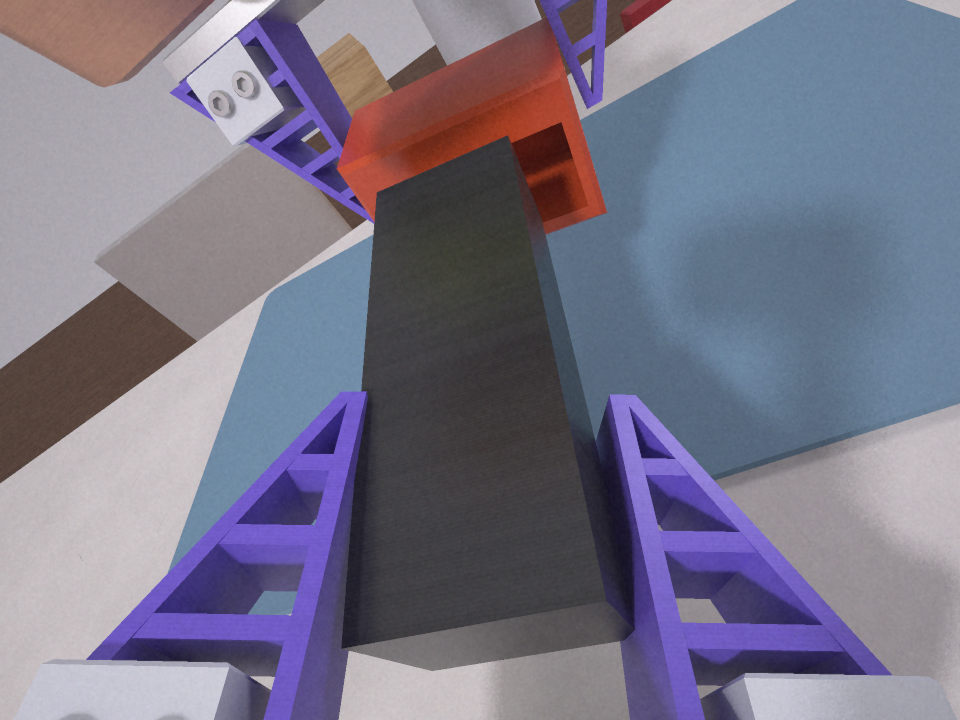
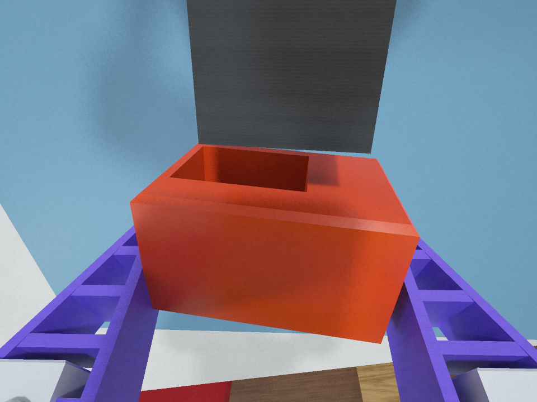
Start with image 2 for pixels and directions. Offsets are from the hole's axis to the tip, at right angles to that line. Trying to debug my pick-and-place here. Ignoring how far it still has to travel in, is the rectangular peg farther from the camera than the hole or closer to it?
Closer

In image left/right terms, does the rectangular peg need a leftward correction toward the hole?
Yes

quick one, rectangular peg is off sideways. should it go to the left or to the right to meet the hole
to the left

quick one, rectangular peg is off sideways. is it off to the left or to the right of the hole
to the right

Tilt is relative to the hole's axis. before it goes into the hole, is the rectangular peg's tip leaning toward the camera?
yes

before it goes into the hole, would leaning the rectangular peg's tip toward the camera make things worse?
yes

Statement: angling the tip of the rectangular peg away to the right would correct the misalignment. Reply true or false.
false

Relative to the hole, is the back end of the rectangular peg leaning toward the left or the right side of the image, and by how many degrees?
Toward the left side, 2.1 degrees
